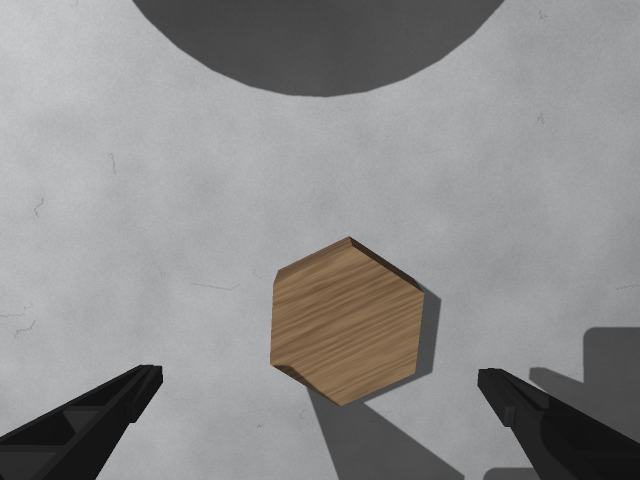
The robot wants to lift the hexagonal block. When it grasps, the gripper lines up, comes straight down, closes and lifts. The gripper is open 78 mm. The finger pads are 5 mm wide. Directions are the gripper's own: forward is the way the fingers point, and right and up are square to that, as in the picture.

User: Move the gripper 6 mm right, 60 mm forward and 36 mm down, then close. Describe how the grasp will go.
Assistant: A finger catches its edge, and pushes it aside.

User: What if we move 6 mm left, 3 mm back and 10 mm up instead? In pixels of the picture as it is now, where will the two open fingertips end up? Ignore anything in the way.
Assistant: (132, 341) and (460, 344)

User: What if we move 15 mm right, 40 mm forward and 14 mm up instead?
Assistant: (250, 275) and (485, 277)
